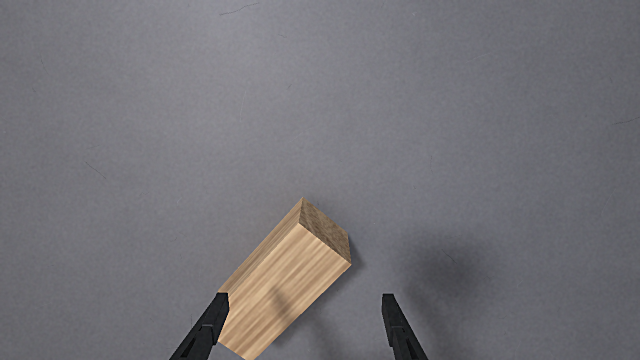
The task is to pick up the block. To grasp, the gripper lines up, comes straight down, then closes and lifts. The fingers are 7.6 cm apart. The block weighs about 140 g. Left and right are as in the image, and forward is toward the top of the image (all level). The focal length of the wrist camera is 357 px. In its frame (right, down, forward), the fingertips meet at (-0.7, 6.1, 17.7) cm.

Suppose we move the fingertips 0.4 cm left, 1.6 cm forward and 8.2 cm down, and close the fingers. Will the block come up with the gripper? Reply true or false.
false
